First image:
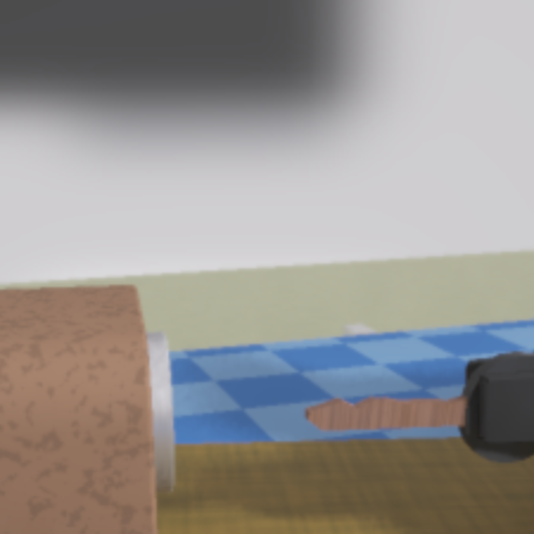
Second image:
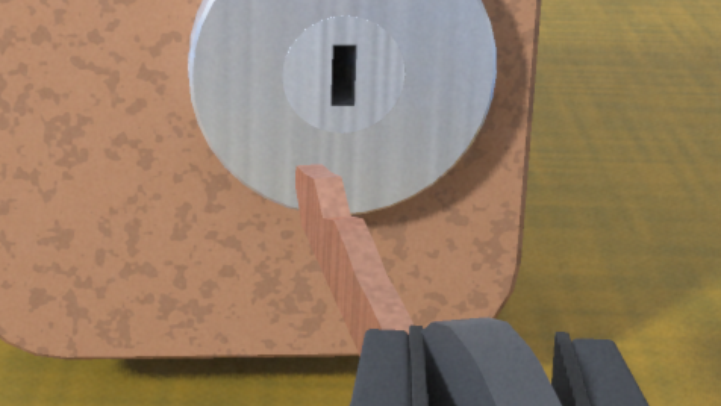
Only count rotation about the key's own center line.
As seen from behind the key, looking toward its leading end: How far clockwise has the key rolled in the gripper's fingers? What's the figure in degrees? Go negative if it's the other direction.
1.1

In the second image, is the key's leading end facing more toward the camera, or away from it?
away
